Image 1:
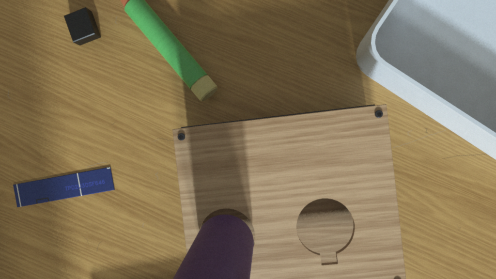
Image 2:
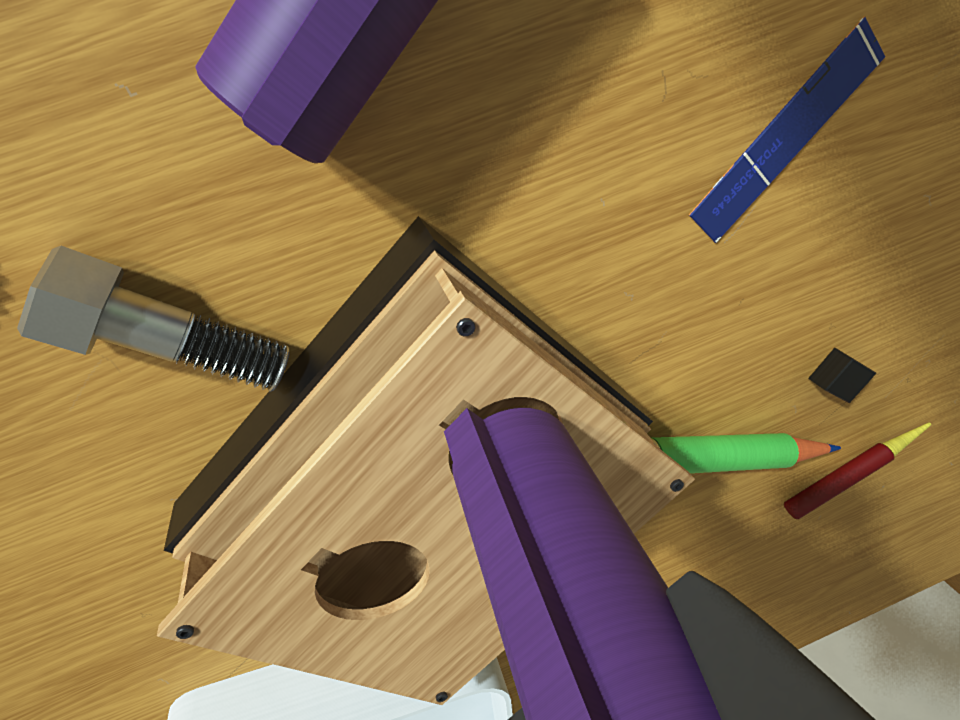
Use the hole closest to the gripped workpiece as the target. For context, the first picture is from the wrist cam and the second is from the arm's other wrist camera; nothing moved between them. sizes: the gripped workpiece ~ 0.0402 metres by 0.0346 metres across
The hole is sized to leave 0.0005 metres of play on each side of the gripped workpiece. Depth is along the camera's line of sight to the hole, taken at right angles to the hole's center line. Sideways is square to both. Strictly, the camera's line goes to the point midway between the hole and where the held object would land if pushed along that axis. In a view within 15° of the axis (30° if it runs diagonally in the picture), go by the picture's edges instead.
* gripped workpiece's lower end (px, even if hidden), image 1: (225, 241)
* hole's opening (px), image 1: (226, 236)
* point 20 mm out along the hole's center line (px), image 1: (222, 246)
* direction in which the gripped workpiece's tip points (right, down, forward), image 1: [0.06, -0.10, 0.99]
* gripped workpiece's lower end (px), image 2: (512, 458)
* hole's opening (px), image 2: (508, 448)
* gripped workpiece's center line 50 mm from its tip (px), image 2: (578, 603)
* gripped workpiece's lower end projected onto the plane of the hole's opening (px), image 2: (505, 445)
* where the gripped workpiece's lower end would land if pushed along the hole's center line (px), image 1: (226, 238)
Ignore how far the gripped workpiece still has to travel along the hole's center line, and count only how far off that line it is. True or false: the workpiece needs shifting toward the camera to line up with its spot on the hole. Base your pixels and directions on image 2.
False
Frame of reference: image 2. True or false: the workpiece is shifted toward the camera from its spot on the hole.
True
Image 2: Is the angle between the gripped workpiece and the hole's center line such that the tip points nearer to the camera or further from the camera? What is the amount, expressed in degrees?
further, 4.7°
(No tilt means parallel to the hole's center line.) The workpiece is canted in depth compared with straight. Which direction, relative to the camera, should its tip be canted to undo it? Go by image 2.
Toward the camera
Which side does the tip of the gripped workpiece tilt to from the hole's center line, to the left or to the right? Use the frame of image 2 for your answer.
right
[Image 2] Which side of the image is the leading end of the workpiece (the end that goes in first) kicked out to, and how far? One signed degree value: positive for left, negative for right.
-1.6°
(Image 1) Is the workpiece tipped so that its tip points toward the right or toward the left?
Its tip points toward the left.
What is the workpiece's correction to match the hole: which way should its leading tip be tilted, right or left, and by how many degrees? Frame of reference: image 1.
Right, 2.1 degrees
